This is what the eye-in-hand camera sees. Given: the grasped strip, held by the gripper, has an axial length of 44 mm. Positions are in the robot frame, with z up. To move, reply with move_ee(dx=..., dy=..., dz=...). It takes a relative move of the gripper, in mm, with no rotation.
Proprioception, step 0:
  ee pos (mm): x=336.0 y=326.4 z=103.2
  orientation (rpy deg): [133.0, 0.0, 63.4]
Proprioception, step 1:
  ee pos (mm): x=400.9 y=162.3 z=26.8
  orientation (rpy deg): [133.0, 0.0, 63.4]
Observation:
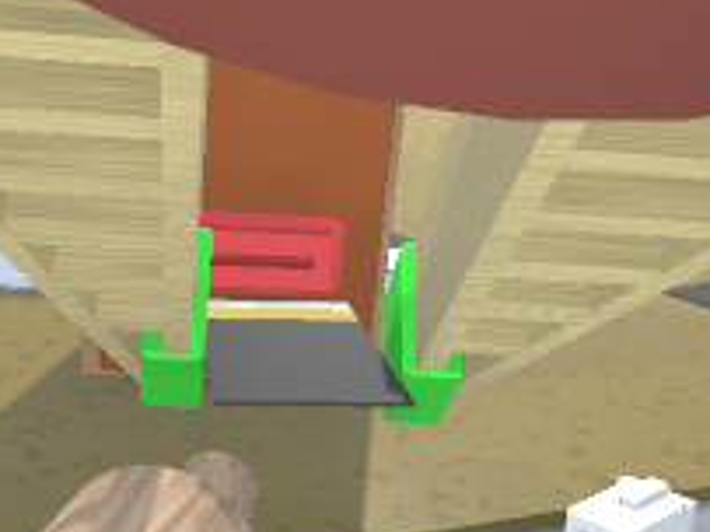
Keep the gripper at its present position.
move_ee(dx=0.0, dy=0.0, dz=0.0)

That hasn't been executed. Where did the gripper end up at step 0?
x=336.0 y=326.4 z=103.2
